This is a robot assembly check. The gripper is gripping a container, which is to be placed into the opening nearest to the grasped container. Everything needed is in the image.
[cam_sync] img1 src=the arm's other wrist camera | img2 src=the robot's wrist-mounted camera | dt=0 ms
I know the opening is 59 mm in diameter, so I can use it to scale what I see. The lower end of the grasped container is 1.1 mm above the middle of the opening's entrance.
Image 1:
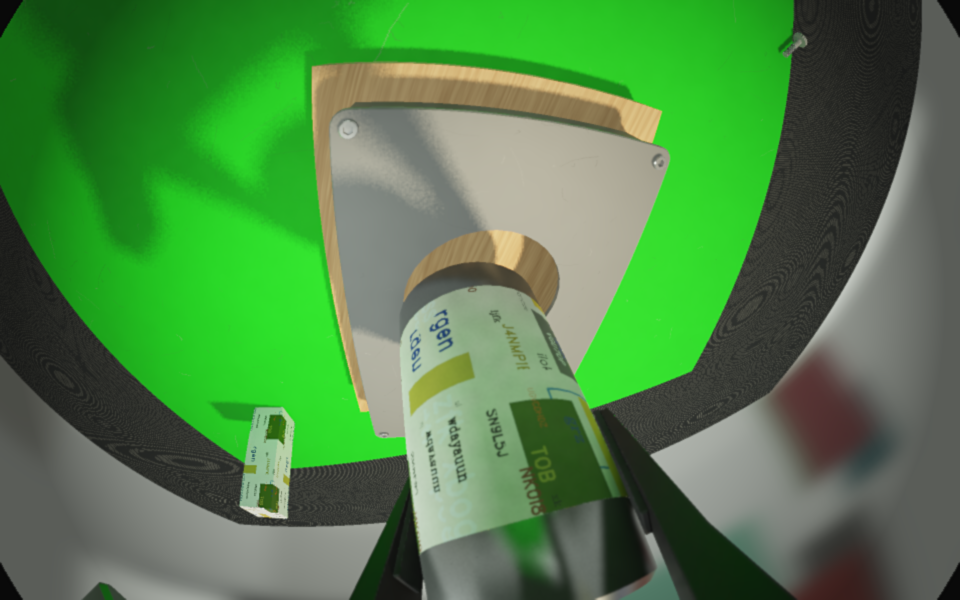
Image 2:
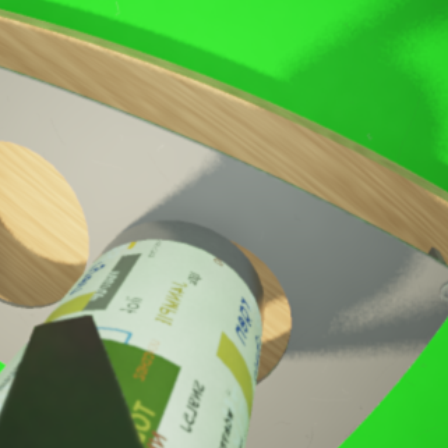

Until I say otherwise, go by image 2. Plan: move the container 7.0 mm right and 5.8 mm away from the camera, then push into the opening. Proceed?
No. Tilt the container's tail end 2° left, pivoting on its leading end. Then make that move, and slide it straight in.
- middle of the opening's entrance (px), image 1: (484, 300)
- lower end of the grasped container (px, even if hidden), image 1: (468, 316)
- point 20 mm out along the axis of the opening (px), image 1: (496, 340)
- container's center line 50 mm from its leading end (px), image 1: (499, 435)
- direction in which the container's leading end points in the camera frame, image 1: [-0.20, -0.63, 0.75]
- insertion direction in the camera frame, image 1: [-0.19, -0.66, 0.73]
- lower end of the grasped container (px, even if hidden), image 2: (176, 300)
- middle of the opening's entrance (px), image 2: (191, 323)
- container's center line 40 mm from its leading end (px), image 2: (135, 391)
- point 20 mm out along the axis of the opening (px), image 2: (174, 363)
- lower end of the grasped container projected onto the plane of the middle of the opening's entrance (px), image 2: (177, 298)
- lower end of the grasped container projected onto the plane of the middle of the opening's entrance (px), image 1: (467, 314)
